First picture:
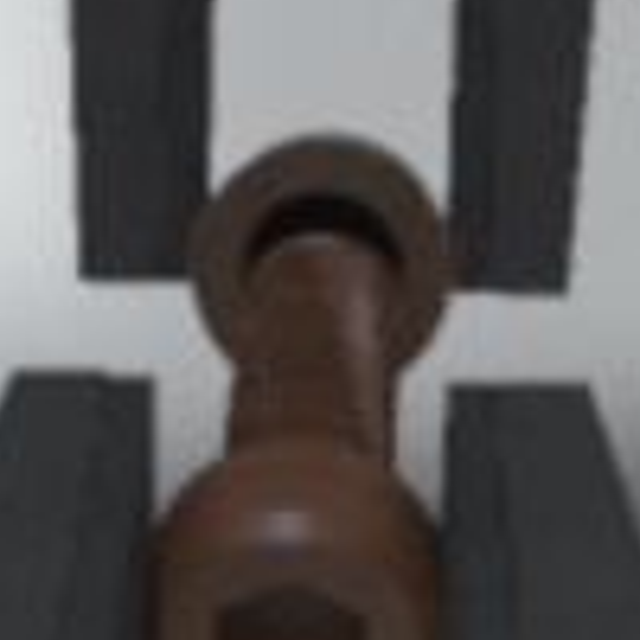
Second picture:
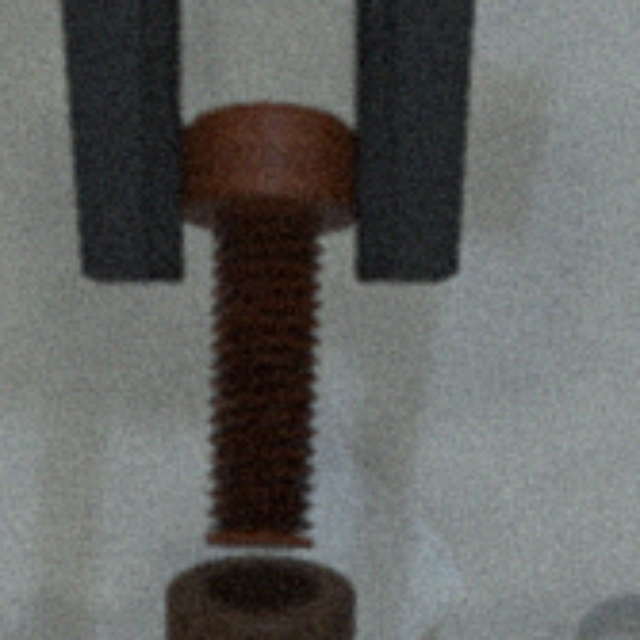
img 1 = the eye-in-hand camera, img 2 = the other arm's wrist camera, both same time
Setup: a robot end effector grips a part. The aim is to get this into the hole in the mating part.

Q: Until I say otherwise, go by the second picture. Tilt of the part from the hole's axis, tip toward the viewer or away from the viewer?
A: Toward

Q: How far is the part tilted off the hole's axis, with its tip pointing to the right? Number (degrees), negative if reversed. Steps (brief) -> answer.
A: Tip at (259, 546)
30 mm back along its center line: (268, 202)
If it were straight, that would be at (262, 196)
The difference has a component of 6.9 px to the right
At about 12.02 px/mm, that's 6.9 / 12.02 = 0.6 mm
Its tail end leans asin(0.6 / 30) = 1° that way, so its tip points to the left
So: -1

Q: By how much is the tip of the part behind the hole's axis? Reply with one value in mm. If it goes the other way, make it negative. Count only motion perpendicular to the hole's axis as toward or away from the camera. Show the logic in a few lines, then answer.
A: Tip at (259, 546), hole at (260, 587)
Gap along the axis ≈ 3.2 mm
Pushed straight in, it lands at (259, 580)
Its miss has a component of 7.4 px away from the viewer
Scale that way ≈ 4.33 px/mm
Offset = 7.4 / 4.33 = 1.7 mm
So: +1.7
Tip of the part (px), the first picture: (322, 302)
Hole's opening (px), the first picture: (322, 271)
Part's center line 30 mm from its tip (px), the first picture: (297, 577)
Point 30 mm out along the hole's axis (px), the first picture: (312, 309)
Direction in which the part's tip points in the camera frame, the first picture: [0.02, -0.48, 0.88]
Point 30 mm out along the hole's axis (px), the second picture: (263, 241)
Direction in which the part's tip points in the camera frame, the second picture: [-0.03, 1.00, 0.01]
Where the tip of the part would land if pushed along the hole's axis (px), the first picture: (323, 298)

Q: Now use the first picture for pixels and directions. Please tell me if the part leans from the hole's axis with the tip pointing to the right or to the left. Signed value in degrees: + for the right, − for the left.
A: +2

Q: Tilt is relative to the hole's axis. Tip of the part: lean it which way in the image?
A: Left
